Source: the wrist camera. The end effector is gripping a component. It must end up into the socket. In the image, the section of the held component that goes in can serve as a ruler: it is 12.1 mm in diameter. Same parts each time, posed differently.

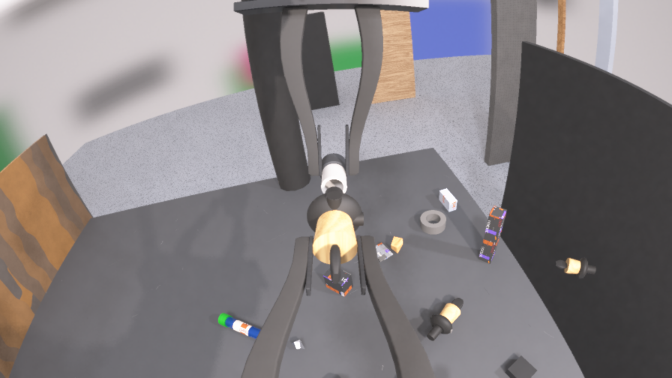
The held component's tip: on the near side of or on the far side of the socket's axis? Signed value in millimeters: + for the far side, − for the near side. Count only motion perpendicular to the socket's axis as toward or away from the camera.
0.0

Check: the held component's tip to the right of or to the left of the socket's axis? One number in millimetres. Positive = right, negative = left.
0.0

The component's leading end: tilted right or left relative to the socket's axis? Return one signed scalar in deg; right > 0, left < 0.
0

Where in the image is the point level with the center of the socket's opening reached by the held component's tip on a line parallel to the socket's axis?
(334, 187)

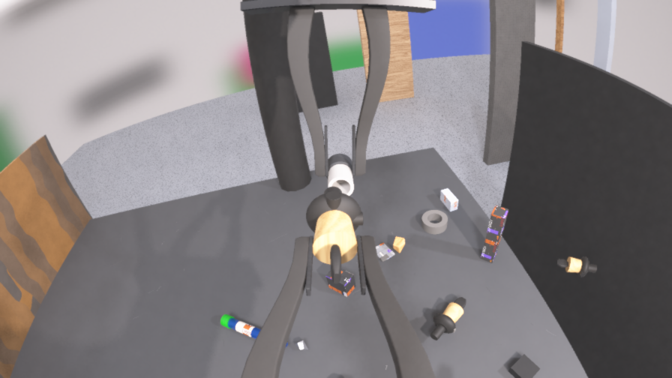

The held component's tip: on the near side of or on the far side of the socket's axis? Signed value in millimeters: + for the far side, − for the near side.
-0.3

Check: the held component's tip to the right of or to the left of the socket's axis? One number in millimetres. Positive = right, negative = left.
-5.3

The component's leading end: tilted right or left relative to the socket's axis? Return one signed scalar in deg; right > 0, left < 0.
0

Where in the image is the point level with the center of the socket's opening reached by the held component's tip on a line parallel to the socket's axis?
(332, 187)

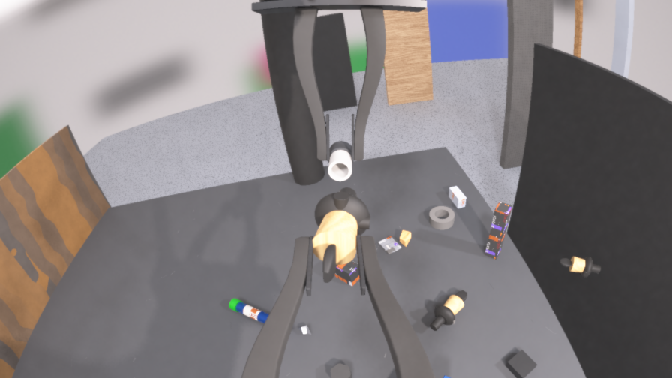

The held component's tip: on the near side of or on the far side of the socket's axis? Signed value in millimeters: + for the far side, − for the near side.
+0.7

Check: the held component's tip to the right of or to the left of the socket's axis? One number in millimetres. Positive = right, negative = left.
+6.0

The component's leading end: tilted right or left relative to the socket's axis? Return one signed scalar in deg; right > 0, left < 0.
+7

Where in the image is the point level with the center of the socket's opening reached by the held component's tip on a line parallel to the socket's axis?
(348, 172)

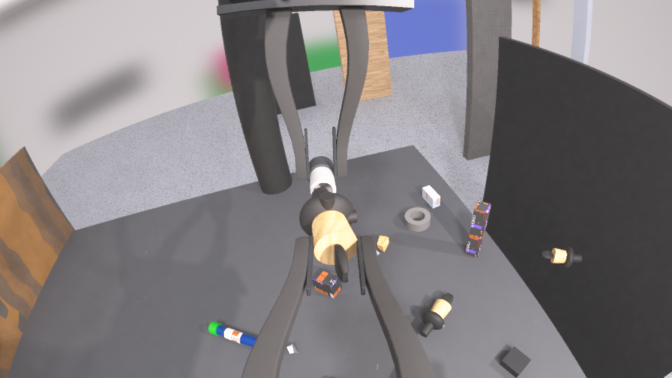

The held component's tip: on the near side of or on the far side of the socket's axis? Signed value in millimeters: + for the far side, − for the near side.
-1.0

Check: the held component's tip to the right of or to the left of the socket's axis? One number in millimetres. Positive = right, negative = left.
-2.1

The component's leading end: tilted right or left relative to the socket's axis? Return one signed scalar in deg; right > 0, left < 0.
-6

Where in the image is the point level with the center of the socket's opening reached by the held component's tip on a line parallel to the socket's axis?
(319, 189)

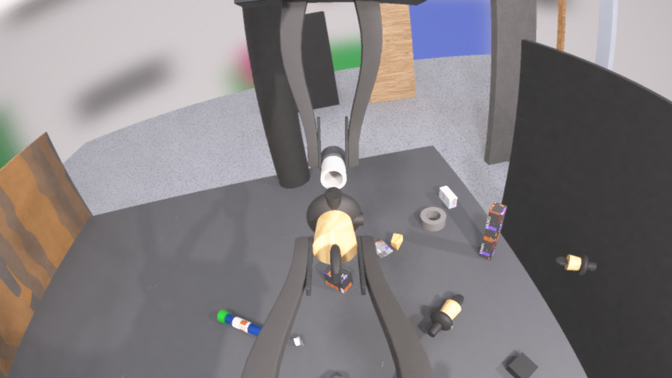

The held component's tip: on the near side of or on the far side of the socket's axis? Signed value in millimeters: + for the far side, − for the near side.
+5.2

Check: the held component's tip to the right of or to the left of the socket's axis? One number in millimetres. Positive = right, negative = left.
-0.2

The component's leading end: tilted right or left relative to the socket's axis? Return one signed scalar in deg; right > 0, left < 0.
-1

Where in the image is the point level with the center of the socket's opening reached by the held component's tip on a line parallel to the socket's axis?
(333, 185)

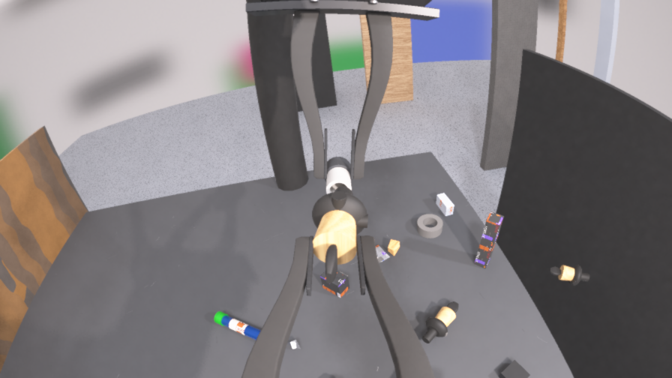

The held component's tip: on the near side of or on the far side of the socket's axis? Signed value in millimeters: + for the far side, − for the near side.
-3.3

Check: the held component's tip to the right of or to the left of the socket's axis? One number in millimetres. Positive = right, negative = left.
+2.9

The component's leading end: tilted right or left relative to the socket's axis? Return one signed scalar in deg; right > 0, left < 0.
+7

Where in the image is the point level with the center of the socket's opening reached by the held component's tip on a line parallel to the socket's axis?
(343, 186)

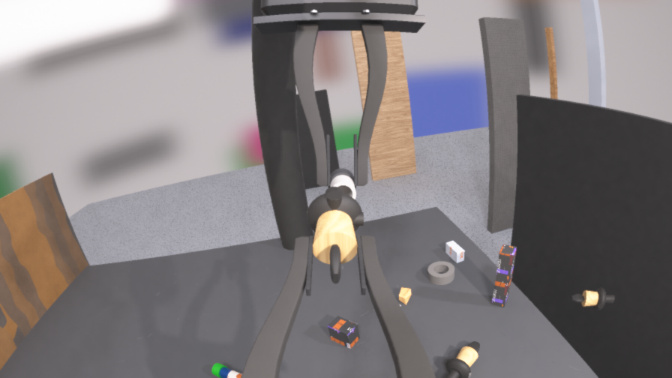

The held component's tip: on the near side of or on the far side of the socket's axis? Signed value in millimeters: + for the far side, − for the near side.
-1.3

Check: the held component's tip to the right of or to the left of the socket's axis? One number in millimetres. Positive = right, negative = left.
-5.7

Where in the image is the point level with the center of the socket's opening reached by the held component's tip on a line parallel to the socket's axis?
(334, 193)

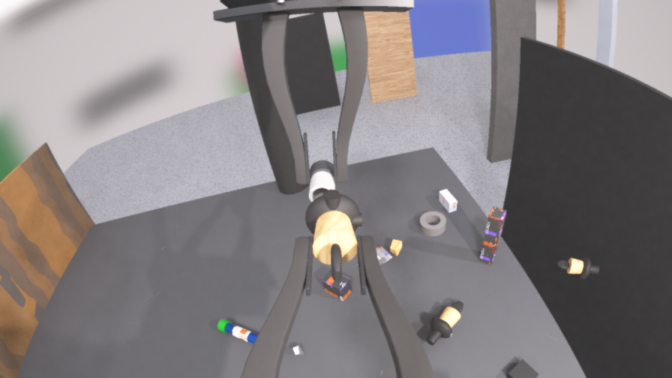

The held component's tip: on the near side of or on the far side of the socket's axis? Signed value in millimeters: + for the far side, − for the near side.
-0.3

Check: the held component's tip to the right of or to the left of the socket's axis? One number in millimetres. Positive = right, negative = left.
+6.1

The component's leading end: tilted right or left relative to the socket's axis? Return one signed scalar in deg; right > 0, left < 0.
-2

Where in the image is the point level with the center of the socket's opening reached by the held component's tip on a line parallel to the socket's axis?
(331, 195)
